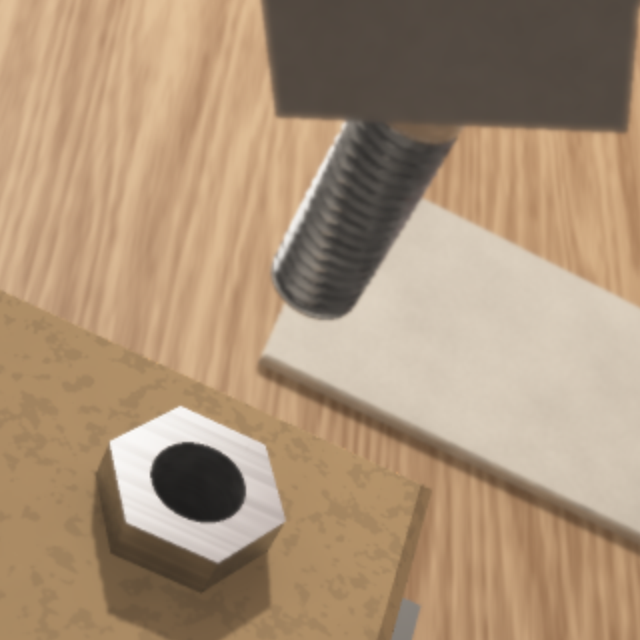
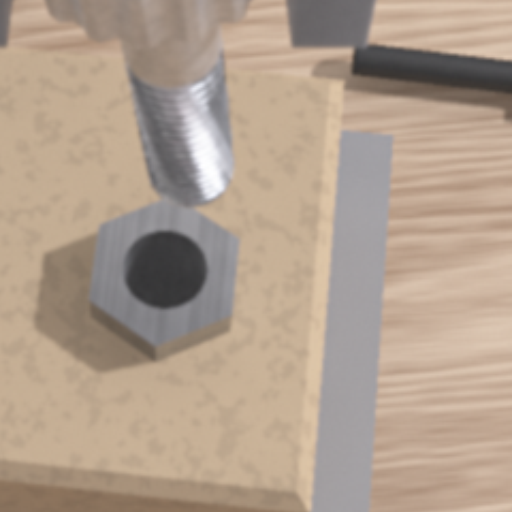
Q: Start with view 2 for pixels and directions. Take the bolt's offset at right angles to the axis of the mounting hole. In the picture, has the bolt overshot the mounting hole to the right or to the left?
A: It has overshot to the right.
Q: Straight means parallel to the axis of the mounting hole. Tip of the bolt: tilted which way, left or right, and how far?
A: 5° to the right
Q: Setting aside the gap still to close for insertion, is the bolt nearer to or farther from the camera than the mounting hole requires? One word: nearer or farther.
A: nearer
